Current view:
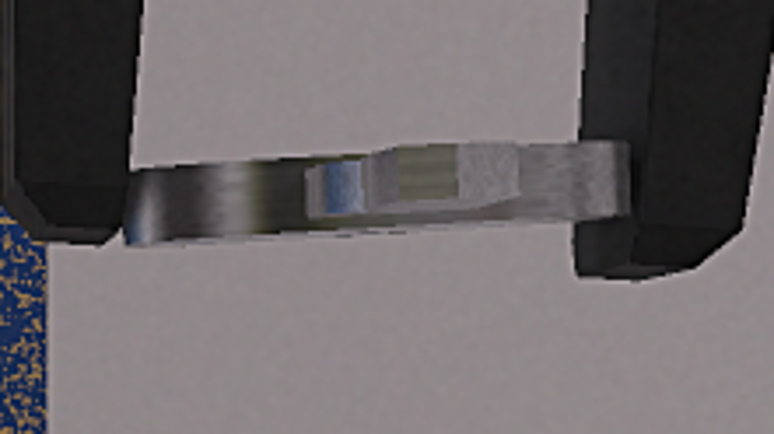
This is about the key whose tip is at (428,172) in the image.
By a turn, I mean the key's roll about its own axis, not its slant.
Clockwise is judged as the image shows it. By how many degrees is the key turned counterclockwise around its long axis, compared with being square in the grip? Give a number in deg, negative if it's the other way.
7
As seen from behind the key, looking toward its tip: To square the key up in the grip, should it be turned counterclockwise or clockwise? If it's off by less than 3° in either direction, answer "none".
Counterclockwise
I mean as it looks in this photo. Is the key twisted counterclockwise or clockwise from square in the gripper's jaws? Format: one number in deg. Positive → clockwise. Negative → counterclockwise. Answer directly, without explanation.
-7
